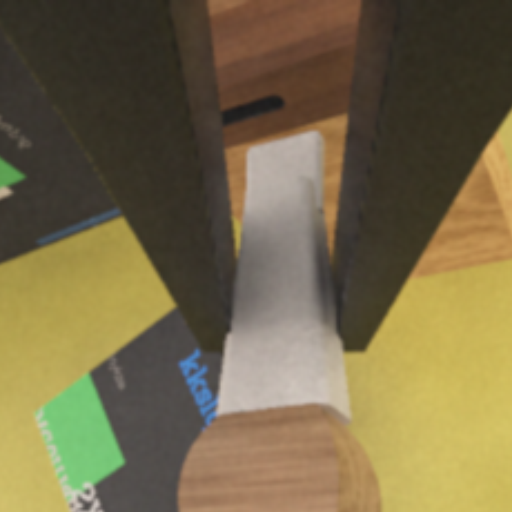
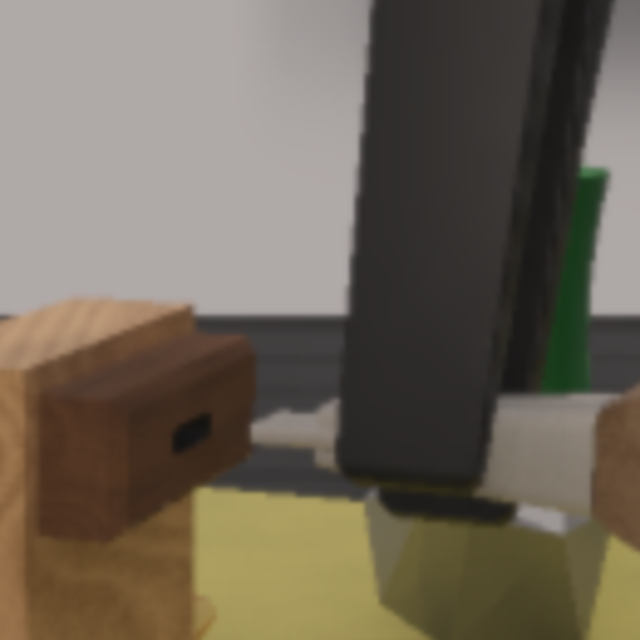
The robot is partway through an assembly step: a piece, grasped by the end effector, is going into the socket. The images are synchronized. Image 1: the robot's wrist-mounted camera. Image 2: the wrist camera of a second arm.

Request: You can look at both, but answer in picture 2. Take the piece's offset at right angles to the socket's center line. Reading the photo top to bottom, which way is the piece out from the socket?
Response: Toward the top
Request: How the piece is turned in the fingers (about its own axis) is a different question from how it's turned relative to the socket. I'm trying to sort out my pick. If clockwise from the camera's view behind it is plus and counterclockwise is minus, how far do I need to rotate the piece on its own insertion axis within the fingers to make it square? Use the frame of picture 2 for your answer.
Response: 22.8°
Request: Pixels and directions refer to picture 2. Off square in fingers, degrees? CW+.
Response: -22.8°
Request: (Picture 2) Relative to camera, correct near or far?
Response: Near
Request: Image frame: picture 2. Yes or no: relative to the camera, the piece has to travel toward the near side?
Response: Yes
